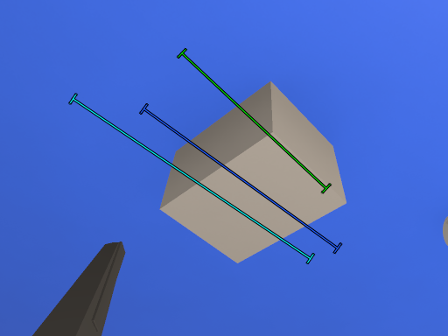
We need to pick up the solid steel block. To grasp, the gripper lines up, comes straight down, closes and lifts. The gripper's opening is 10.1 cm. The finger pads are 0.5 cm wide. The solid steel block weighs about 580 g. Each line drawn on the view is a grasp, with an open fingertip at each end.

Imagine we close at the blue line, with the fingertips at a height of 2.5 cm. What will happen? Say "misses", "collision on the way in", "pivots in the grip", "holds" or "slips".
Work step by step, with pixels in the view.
Open fingertips: (143, 108) and (337, 248)
Way in: clear.
The fingers overlap it by 0.9 cm from their tips.
Width at the pads: 4.1 cm
Once gripped, the pads press on it about 5° from head-on.
Weight: about 580 g
Center of mass: (253, 174), 0.1 cm horizontally from the middle of where it's gripped
The pads can hold that.
Answer: holds
